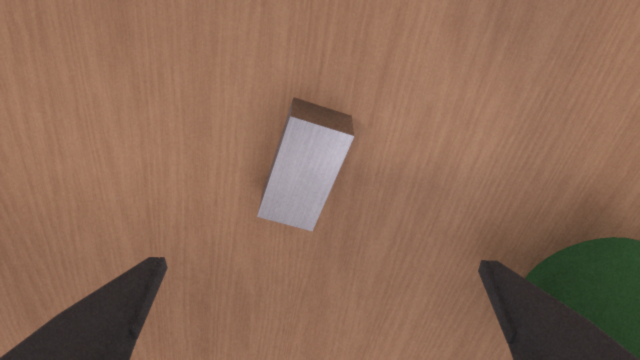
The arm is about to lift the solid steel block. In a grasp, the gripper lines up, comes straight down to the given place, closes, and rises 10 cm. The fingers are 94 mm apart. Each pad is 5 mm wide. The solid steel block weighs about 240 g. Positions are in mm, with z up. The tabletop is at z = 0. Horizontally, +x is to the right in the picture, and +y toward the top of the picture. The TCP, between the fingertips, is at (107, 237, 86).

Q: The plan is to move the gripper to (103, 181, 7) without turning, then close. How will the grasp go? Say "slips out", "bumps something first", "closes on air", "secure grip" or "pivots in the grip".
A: closes on air

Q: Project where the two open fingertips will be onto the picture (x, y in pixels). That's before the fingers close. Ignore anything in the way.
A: (228, 229) and (403, 230)

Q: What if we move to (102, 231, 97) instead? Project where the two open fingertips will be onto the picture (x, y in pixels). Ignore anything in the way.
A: (140, 307) and (467, 310)

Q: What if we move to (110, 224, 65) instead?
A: (201, 245) and (461, 248)

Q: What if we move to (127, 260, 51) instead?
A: (243, 140) and (521, 142)
